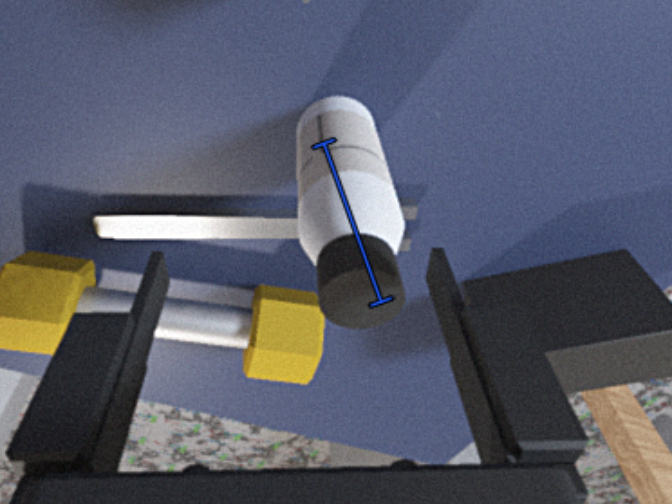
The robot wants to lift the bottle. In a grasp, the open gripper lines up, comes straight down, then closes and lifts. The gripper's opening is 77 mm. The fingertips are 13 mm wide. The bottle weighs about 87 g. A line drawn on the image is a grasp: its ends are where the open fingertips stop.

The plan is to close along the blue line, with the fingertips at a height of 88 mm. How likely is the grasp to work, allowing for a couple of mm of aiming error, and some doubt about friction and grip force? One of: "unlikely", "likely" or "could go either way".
likely
